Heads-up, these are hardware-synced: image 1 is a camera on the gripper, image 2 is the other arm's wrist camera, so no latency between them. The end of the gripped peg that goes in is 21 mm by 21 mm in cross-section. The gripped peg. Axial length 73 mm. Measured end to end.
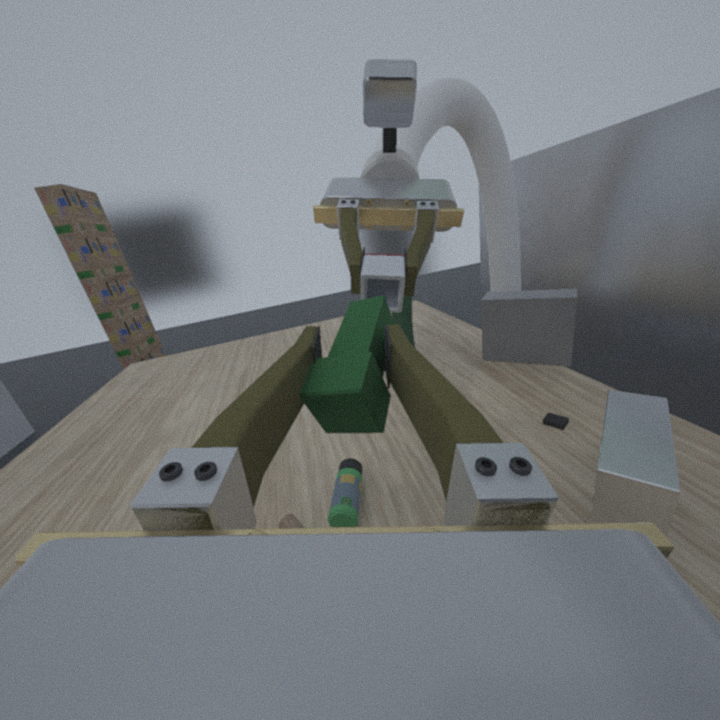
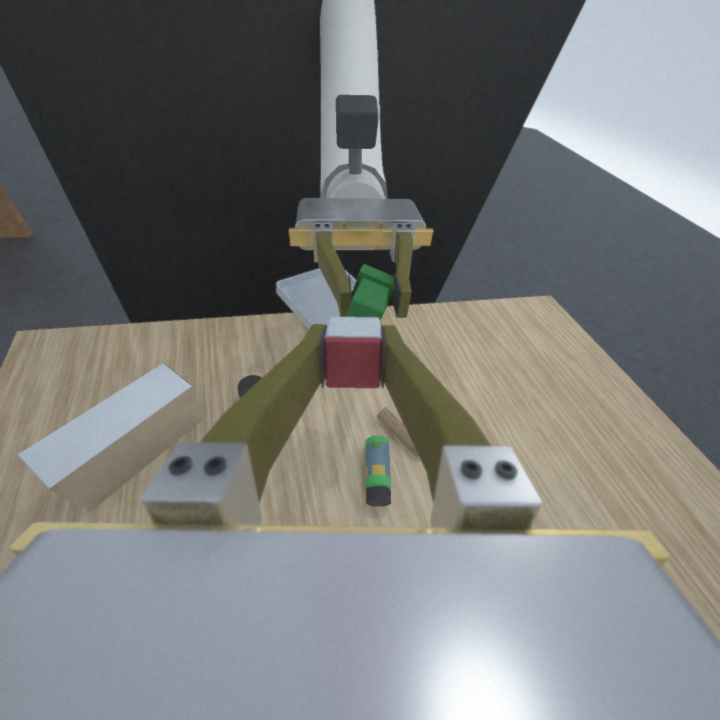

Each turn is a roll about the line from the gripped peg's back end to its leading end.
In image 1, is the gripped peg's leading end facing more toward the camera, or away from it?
away
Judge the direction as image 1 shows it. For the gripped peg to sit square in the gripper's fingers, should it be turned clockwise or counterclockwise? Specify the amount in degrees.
clockwise, 20.0°
